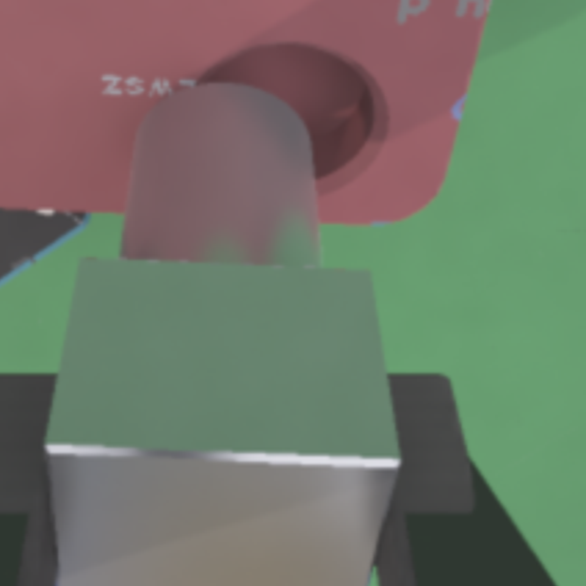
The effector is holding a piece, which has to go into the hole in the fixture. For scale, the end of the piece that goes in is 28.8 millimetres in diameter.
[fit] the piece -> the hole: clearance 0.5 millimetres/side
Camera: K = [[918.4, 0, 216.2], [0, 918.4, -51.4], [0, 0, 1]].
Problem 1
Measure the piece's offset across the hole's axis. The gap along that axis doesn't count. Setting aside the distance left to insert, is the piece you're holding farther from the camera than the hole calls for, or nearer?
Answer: Farther
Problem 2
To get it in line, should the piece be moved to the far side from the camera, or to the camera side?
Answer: To the camera side, 3.1 mm.
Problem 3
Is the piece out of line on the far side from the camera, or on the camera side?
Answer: On the far side from the camera, 3.1 mm.
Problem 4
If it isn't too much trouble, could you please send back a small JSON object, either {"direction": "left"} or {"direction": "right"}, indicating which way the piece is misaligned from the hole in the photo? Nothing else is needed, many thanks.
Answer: {"direction": "left"}
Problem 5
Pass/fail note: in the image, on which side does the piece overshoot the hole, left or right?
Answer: Left
